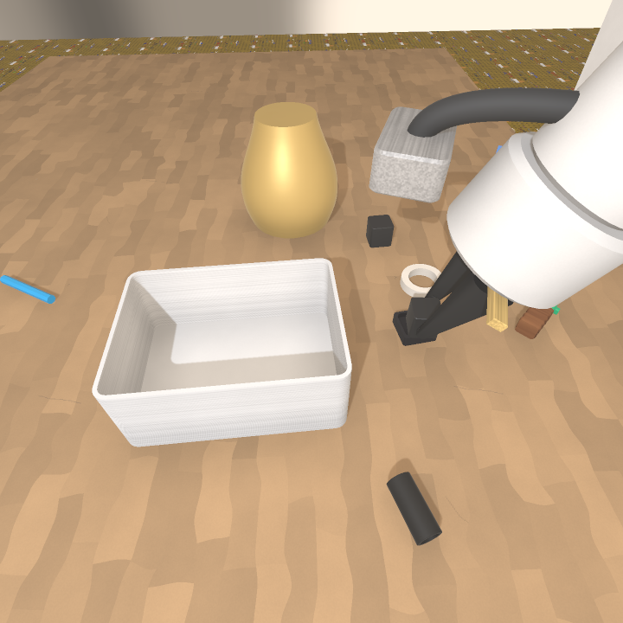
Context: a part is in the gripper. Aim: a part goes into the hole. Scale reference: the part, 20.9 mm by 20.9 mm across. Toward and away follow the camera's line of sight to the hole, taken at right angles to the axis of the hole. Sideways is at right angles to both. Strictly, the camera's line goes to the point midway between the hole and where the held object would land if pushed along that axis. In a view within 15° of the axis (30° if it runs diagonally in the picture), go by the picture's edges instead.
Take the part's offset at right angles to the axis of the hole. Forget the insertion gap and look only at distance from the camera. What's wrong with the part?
Too close to the camera.
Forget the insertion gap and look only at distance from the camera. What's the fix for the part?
Move it away from the camera.
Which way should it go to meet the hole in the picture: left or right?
Left
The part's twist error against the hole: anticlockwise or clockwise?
The twist error is clockwise.
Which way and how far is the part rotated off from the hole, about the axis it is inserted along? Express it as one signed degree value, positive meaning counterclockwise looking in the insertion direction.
-14.0°
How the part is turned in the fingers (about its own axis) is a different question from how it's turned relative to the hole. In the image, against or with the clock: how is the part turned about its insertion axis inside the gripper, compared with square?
against the clock
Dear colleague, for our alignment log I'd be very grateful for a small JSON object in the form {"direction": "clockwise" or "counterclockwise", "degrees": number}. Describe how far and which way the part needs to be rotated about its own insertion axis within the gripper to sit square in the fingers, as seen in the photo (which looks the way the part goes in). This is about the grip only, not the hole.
{"direction": "clockwise", "degrees": 15.4}
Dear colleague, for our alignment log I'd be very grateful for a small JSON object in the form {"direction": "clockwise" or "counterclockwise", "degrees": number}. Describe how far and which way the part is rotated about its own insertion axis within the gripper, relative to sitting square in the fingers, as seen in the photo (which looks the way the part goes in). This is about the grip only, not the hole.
{"direction": "counterclockwise", "degrees": 15.4}
